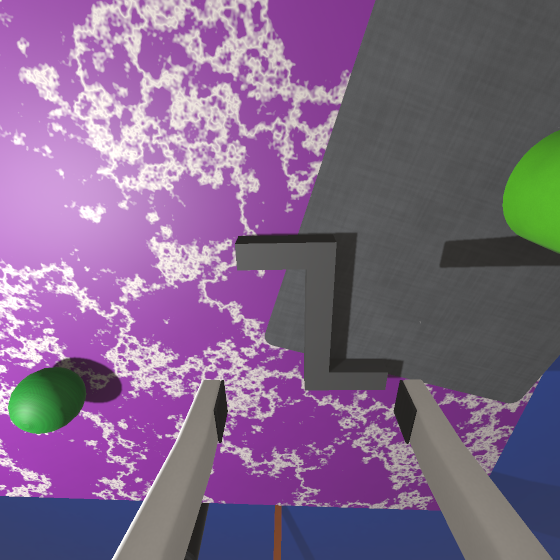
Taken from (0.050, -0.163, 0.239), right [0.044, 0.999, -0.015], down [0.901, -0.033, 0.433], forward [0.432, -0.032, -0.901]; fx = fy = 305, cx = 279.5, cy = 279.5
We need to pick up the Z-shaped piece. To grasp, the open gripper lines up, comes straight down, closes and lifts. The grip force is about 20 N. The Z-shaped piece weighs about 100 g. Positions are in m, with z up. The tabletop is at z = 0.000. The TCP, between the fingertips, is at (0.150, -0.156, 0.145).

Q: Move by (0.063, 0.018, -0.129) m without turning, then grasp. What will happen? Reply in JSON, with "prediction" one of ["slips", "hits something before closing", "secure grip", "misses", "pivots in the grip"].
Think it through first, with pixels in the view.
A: Open fingertips: (279, 335) and (360, 334)
Their height above the table: 0.016 m
Way in: clear.
The fingers overlap it by 0.003 m from their tips.
Width at the pads: 0.021 m
Once gripped, the pads press on it head-on.
Weight: about 100 g
Center of mass: (317, 319), 0.012 m horizontally from the middle of where it's gripped
The pads can hold that.
Answer: {"prediction": "secure grip"}
